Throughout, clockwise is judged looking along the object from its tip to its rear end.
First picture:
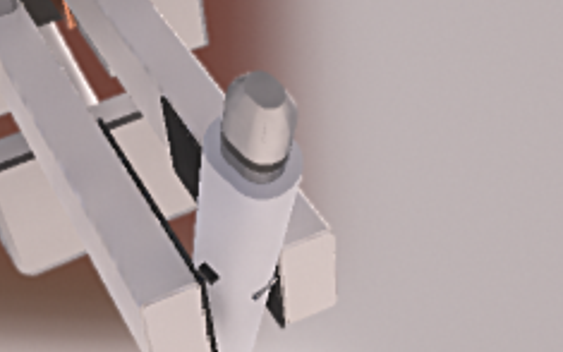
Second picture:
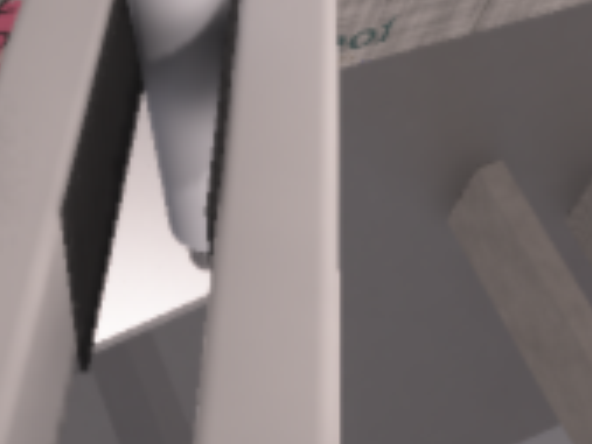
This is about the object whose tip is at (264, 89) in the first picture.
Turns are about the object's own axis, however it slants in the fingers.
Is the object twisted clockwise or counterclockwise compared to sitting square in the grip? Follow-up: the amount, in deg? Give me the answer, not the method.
20° counterclockwise
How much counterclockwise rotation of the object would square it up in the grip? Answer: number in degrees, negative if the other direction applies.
-20
